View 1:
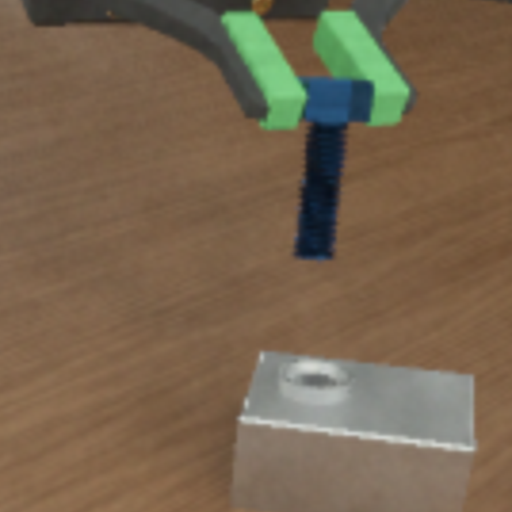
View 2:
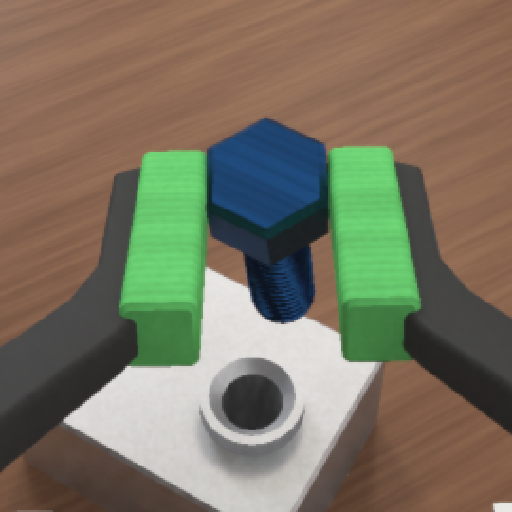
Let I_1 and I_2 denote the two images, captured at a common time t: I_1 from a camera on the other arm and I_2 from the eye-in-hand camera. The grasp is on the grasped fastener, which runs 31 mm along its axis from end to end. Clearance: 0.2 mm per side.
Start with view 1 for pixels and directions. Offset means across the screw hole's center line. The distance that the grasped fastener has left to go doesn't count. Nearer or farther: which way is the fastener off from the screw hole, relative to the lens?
Nearer

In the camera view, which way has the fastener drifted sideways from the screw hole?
To the left

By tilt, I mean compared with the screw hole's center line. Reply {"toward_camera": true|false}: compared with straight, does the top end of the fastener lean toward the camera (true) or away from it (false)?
{"toward_camera": false}

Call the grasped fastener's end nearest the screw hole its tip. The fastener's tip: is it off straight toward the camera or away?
Toward, by 11°.
